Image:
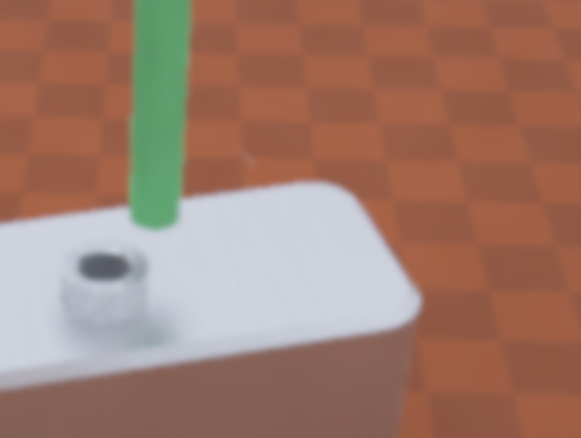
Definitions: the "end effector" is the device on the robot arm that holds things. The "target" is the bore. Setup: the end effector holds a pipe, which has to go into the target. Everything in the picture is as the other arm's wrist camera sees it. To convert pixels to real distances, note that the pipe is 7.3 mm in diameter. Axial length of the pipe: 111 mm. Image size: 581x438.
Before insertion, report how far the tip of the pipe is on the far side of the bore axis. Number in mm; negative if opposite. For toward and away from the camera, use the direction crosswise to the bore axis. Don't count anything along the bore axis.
5.3
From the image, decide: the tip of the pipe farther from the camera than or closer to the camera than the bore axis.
Farther
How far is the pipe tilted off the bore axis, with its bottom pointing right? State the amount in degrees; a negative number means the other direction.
-1
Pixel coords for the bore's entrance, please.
(104, 265)
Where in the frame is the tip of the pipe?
(154, 216)
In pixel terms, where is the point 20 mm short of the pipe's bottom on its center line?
(159, 90)
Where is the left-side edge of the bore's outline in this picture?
(77, 265)
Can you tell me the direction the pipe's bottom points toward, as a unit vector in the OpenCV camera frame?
[-0.02, 0.77, 0.63]
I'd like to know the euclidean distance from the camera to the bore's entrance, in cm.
22.6 cm
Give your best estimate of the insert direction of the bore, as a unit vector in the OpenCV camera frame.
[0.00, 0.76, 0.65]
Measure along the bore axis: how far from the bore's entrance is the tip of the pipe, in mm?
4.7 mm
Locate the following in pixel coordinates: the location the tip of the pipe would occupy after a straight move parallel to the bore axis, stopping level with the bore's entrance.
(154, 244)
